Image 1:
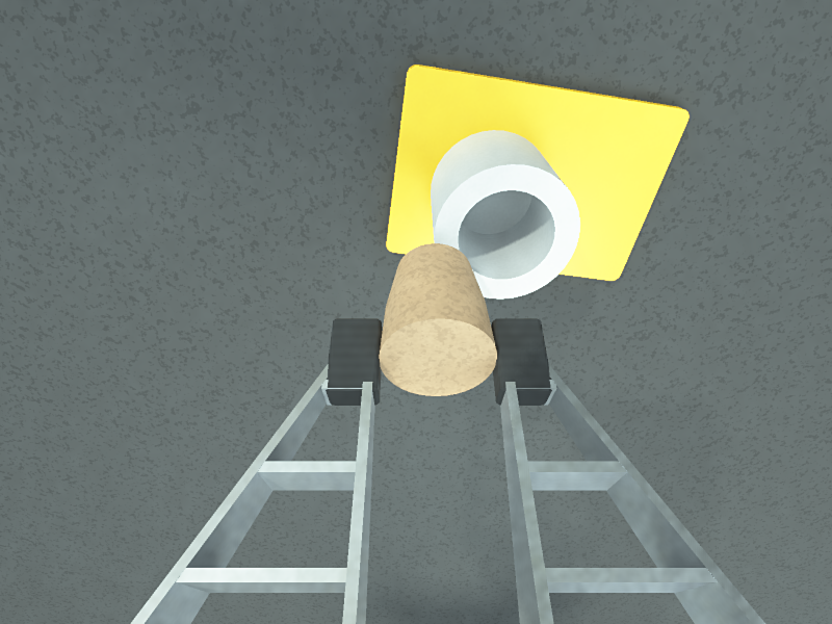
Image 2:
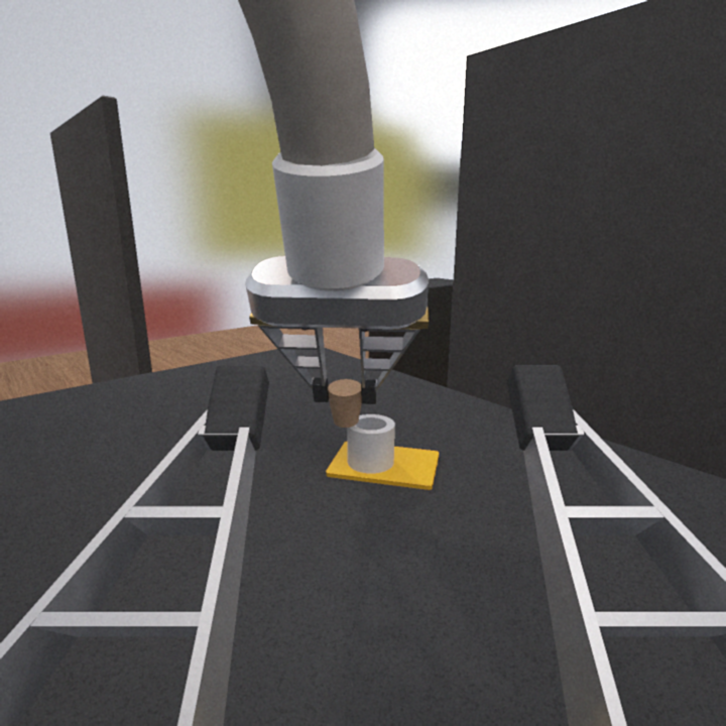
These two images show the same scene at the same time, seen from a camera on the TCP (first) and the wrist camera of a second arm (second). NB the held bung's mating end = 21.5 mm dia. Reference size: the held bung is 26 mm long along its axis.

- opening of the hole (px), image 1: (506, 237)
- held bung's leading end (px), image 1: (434, 273)
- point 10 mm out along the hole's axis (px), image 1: (513, 257)
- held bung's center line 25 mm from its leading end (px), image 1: (437, 354)
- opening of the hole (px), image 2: (371, 423)
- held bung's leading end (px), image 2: (346, 420)
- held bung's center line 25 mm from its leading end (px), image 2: (345, 389)
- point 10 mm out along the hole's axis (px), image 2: (371, 410)
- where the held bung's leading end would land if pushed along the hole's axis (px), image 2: (346, 426)
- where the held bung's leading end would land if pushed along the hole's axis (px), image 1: (433, 264)
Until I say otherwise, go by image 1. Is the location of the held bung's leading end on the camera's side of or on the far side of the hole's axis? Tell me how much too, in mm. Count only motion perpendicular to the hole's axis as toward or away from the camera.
far side, 2.9 mm
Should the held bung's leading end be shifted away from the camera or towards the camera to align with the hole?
towards
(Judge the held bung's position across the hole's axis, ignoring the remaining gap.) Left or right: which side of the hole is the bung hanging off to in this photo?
left
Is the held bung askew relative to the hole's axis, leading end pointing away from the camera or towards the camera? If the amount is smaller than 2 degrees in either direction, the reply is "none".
towards
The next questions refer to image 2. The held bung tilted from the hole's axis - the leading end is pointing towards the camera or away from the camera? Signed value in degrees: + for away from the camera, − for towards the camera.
10
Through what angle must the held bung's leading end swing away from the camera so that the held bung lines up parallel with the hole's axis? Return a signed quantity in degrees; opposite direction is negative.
-10
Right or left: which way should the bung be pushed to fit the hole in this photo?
It should be pushed to the right.
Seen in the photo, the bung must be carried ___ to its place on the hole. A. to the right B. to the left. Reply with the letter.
A
